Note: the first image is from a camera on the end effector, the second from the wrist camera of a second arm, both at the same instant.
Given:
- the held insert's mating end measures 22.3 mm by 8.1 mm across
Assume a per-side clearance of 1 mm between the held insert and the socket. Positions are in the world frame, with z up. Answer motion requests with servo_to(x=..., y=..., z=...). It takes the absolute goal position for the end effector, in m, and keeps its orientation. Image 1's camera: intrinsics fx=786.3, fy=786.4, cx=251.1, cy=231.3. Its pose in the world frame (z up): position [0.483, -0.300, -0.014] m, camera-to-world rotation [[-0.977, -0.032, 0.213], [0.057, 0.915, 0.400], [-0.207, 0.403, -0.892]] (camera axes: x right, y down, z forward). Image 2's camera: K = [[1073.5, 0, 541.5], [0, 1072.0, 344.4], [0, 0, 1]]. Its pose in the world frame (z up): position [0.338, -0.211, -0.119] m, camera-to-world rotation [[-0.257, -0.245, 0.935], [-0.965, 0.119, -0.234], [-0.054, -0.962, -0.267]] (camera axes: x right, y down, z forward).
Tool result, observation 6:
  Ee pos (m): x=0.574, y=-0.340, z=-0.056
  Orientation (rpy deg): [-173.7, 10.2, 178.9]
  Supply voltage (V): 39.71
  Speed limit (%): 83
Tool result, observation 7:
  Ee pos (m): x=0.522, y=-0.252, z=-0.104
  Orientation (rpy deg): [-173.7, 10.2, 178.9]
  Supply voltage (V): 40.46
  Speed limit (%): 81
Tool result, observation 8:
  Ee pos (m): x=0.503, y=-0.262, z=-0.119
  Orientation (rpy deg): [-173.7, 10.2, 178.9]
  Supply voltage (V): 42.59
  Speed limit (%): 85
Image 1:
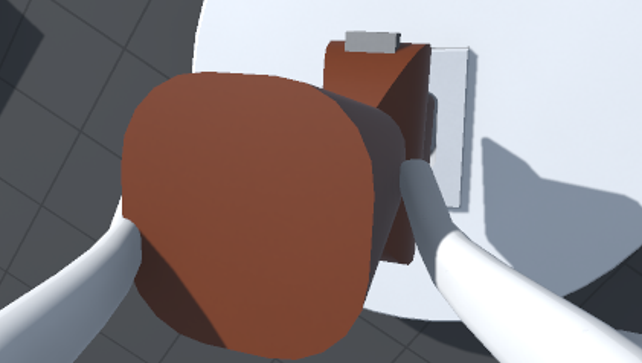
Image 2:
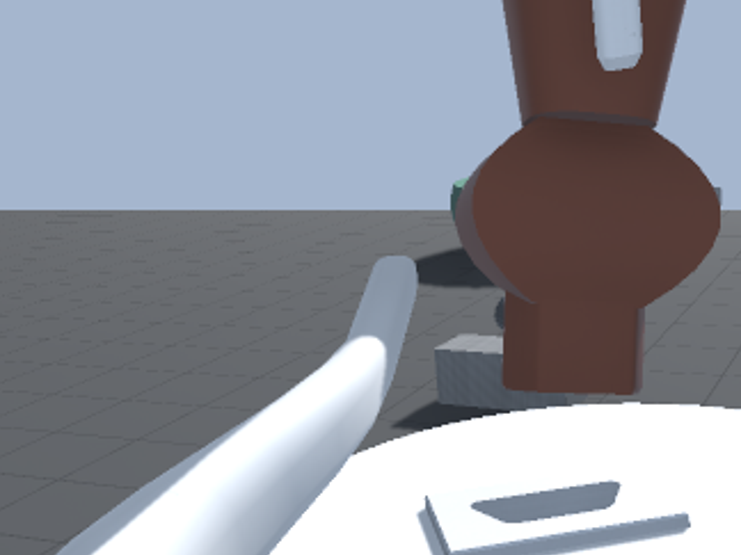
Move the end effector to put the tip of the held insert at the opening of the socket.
servo_to(x=0.503, y=-0.257, z=-0.136)
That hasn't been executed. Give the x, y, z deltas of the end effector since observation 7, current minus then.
x=-0.019, y=-0.010, z=-0.015
